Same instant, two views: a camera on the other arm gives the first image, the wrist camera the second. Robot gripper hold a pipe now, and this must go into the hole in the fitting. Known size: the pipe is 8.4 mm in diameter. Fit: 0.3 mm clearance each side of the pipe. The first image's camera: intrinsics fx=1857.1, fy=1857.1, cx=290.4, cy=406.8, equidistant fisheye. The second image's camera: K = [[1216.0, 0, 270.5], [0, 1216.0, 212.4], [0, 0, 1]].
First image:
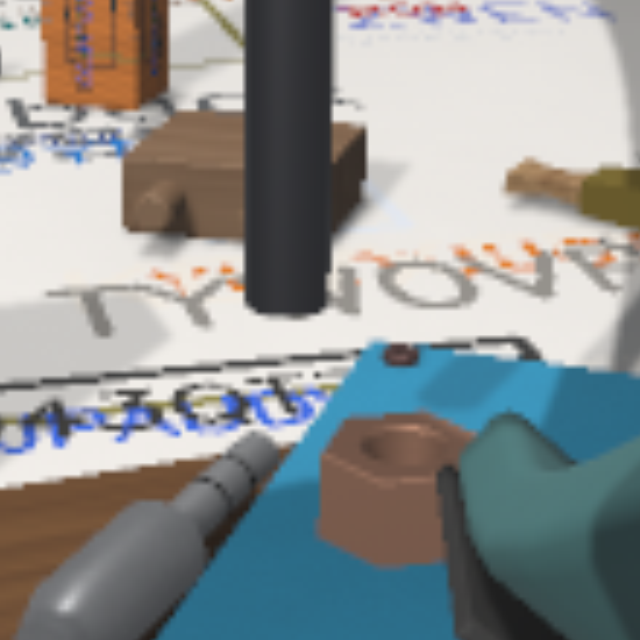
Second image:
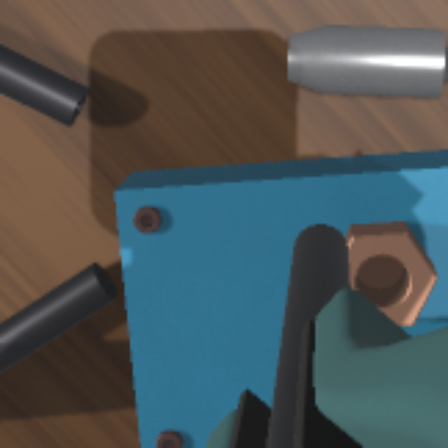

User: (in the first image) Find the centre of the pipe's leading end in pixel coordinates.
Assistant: (287, 302)
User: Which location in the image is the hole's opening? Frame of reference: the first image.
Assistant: (405, 444)
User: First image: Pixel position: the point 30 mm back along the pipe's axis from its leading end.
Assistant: (290, 7)
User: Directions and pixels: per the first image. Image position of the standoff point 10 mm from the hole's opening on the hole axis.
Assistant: (408, 358)
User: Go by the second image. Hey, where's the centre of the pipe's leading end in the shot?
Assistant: (320, 250)
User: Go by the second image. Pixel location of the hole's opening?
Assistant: (383, 282)
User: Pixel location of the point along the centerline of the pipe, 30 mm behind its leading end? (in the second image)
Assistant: (318, 302)
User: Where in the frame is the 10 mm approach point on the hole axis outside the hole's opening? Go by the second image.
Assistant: (385, 297)
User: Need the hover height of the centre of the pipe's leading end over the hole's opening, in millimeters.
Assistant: 19 mm
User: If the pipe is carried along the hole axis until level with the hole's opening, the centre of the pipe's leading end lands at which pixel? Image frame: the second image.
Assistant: (321, 226)
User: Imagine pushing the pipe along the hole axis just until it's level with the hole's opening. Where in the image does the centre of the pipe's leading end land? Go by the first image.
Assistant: (286, 469)
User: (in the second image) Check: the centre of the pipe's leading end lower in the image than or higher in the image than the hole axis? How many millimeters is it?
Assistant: Higher, 9 mm
